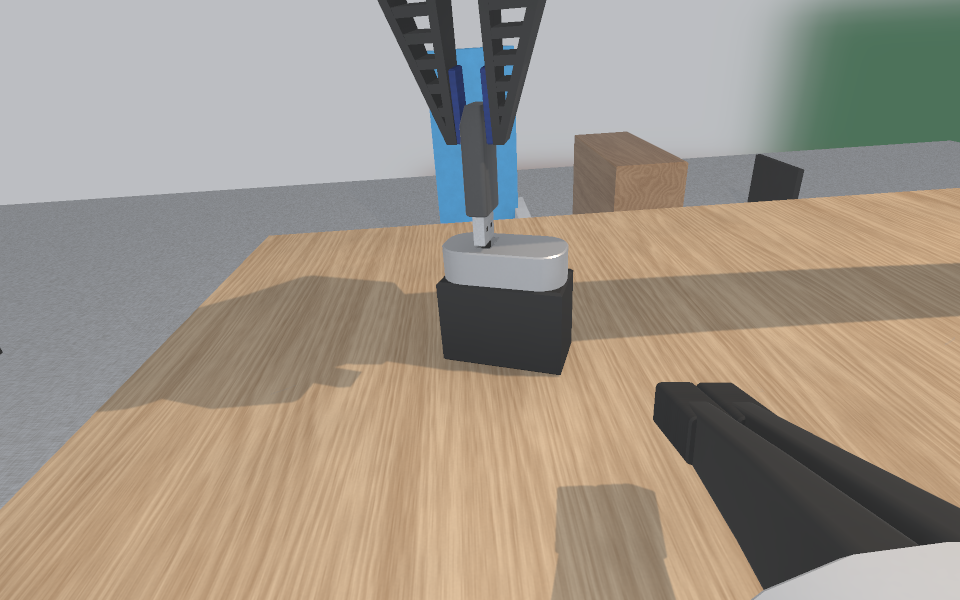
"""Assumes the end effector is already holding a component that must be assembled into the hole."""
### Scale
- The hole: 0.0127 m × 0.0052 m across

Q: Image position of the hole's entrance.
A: x=487, y=242
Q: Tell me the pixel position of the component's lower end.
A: x=484, y=240
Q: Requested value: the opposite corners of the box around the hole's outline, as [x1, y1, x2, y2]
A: [476, 236, 498, 248]
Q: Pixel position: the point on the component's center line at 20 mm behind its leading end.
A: x=481, y=189
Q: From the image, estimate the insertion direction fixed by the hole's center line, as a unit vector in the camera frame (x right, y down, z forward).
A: [0.06, 0.89, 0.45]
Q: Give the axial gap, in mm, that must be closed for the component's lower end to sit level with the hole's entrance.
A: 2.4 mm
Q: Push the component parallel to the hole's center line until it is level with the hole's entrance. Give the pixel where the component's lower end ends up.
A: x=484, y=246
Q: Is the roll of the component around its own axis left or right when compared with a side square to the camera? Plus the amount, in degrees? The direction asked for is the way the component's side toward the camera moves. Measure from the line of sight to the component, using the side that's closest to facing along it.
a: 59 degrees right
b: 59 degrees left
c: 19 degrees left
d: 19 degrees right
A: c
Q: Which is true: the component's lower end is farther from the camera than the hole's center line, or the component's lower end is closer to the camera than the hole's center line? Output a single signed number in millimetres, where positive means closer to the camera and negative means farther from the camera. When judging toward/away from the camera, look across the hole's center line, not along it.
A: 4.1
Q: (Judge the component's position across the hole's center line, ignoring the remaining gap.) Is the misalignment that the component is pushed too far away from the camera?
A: No
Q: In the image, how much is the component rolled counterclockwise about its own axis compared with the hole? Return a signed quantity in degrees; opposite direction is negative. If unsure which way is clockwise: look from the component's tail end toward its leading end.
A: 0
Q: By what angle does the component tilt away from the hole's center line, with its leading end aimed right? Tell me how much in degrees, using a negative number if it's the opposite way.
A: 0
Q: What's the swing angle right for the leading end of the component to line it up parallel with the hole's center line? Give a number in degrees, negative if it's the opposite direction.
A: 0
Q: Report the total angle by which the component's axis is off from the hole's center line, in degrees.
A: 1
